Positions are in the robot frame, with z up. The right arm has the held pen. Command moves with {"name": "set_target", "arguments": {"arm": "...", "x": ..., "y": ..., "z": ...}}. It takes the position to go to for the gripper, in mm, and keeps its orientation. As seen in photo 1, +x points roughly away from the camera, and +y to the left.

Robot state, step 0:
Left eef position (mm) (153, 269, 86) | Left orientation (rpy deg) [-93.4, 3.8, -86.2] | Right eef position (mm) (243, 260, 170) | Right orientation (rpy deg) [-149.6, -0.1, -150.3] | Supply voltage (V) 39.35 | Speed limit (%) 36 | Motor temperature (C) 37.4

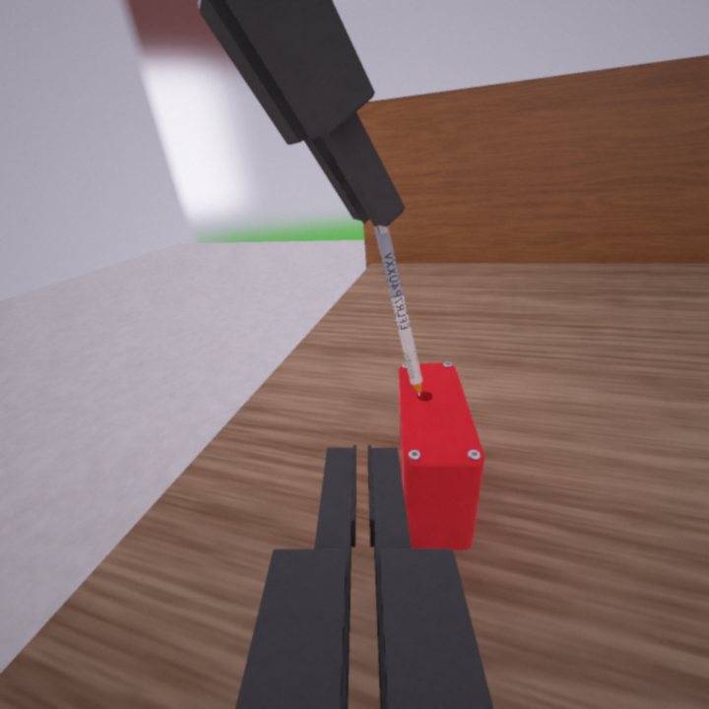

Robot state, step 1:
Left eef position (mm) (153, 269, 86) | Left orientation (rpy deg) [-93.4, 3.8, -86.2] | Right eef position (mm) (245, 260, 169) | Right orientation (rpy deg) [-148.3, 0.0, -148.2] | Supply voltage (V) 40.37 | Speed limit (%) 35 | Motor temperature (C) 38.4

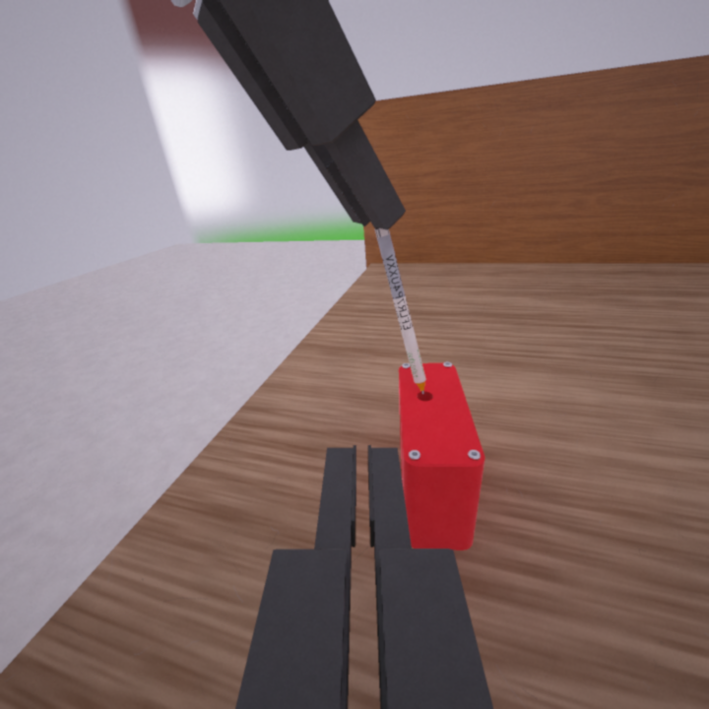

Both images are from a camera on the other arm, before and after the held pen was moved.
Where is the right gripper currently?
(245, 260, 169)

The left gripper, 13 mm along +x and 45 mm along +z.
{"name": "set_target", "arguments": {"arm": "left", "x": 166, "y": 269, "z": 131}}
